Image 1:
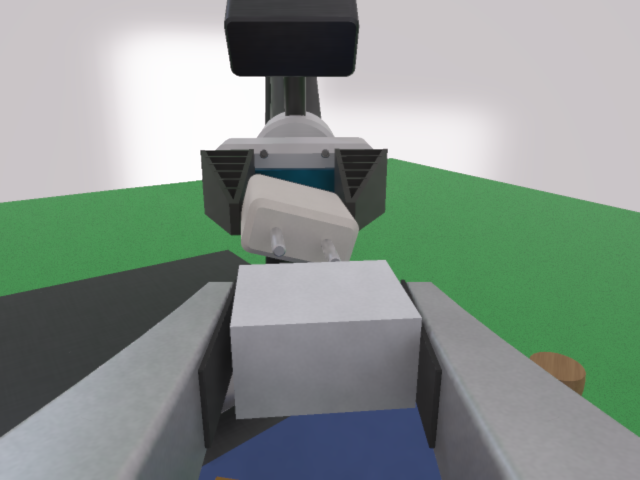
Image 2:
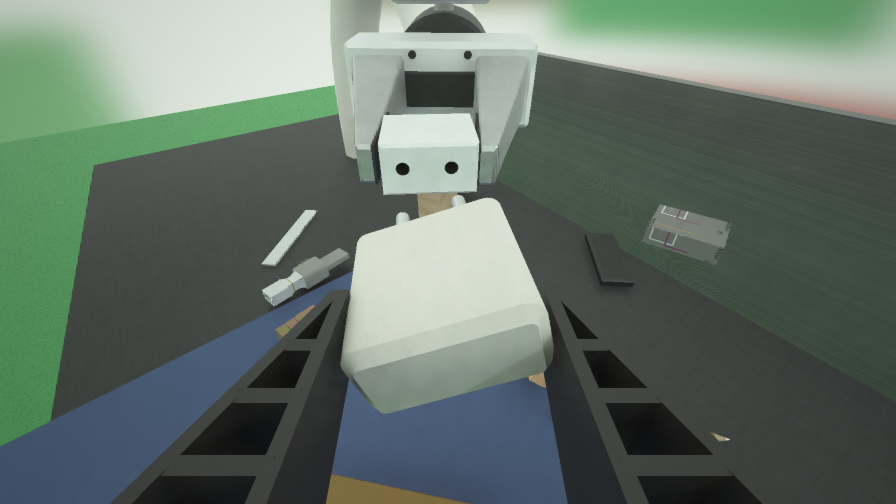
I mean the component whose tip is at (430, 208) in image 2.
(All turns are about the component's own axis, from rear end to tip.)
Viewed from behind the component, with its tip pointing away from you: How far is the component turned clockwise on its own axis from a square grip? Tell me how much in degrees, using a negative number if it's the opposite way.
-16
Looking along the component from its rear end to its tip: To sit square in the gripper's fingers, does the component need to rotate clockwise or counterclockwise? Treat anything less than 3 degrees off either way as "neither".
Clockwise
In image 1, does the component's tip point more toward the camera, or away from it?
Toward
